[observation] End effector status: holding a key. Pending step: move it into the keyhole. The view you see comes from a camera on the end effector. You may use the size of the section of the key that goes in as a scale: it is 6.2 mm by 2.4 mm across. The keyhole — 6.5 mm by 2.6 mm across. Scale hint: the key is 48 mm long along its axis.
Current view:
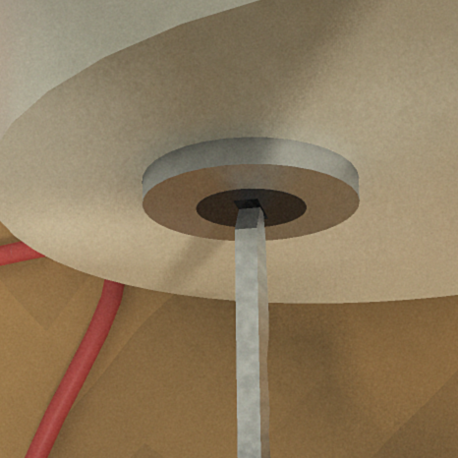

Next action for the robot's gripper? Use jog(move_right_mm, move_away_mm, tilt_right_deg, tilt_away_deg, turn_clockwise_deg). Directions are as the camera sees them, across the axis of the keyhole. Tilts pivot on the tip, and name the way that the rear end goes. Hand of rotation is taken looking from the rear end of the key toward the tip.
jog(0.0, -0.1, 0, 0, 0)
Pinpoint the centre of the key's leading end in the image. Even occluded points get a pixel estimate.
(251, 211)
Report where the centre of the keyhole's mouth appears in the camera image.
(251, 209)
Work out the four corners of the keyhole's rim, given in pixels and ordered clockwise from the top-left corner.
(232, 200), (257, 198), (268, 218), (246, 220)
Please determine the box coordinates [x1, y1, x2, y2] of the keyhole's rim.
[232, 198, 268, 220]
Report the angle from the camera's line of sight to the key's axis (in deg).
70.1 degrees
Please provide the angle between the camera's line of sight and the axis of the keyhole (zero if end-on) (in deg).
70.0 degrees
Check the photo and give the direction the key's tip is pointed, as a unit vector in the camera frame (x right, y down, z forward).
[-0.02, -0.99, 0.14]
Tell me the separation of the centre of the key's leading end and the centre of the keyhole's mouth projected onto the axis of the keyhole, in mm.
0 mm
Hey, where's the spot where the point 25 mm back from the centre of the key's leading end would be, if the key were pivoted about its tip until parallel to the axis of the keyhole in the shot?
(255, 440)
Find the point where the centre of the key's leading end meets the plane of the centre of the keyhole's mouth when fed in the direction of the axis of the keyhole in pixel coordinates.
(251, 209)
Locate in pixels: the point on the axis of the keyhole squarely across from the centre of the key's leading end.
(251, 211)
